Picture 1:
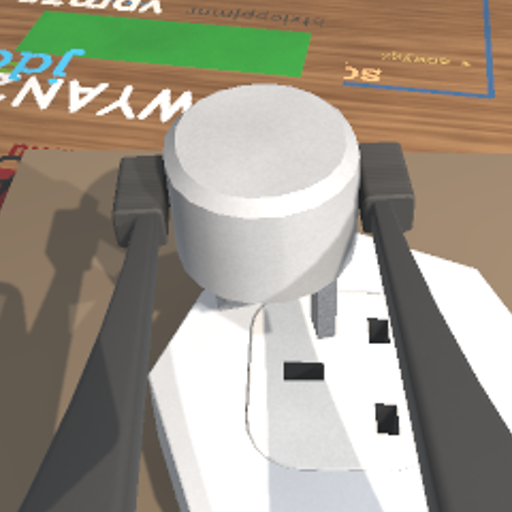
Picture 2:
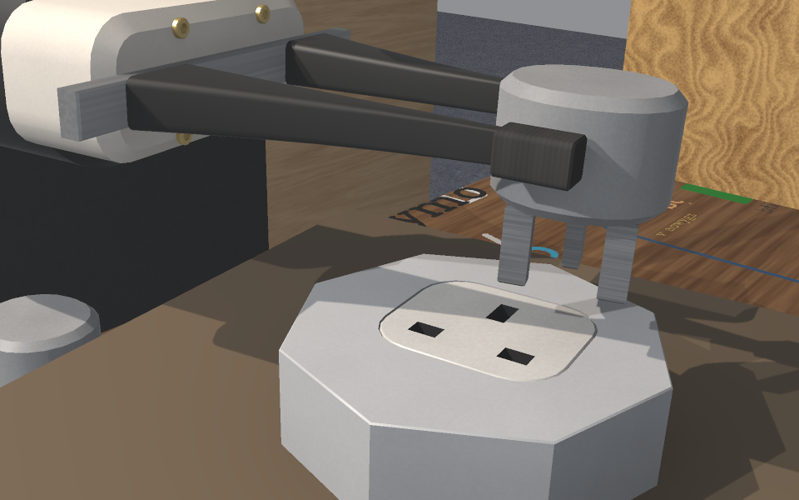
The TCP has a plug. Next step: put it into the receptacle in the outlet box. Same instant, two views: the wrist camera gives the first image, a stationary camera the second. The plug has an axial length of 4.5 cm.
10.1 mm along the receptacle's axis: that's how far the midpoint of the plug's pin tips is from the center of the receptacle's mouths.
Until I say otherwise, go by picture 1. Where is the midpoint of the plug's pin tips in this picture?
(268, 296)
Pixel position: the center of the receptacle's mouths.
(338, 372)
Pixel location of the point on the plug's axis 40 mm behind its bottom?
(260, 156)
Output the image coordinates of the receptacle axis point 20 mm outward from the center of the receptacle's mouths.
(342, 312)
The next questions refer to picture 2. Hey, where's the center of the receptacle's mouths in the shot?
(488, 325)
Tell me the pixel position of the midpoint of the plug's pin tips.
(567, 274)
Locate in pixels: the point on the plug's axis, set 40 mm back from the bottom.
(590, 103)
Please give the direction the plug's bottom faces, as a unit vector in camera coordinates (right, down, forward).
[-0.06, 0.92, 0.38]
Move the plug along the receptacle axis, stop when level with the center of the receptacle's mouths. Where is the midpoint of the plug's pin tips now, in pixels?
(563, 313)
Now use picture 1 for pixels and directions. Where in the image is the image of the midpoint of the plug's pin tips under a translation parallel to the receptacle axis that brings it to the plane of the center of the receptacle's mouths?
(269, 325)
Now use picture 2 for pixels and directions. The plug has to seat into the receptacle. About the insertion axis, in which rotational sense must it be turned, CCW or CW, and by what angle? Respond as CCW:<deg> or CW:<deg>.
CW:13
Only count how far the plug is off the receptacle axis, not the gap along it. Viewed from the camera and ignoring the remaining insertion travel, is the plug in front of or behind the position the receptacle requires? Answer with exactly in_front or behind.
behind
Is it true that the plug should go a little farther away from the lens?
No
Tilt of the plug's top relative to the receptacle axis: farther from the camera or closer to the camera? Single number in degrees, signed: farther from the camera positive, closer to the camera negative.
1
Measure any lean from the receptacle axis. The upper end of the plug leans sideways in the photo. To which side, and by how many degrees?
Right, 2°
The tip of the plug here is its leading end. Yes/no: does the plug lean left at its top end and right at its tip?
no
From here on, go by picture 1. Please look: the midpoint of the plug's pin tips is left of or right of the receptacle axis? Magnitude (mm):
left, 15.6 mm
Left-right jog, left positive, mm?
-15.6 mm
